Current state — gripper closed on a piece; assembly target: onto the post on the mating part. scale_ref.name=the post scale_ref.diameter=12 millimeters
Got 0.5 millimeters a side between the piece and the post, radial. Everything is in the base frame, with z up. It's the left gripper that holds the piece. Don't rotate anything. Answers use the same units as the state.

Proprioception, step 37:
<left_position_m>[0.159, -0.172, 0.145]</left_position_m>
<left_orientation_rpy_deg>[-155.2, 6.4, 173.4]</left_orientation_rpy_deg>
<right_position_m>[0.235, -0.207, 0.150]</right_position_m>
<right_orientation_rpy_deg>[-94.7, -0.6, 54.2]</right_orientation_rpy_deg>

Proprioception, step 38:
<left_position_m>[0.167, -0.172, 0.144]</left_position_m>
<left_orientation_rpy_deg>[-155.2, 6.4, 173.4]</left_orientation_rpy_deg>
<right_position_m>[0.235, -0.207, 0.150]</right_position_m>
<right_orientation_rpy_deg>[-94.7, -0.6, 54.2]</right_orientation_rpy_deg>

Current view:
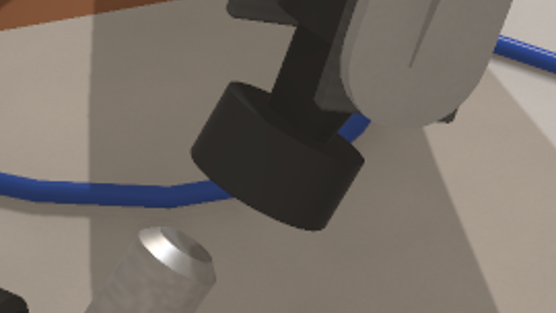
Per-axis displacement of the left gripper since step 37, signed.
[0.008, 0.000, -0.001]
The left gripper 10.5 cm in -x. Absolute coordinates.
[0.062, -0.172, 0.144]
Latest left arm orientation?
[-155.2, 6.4, 173.4]
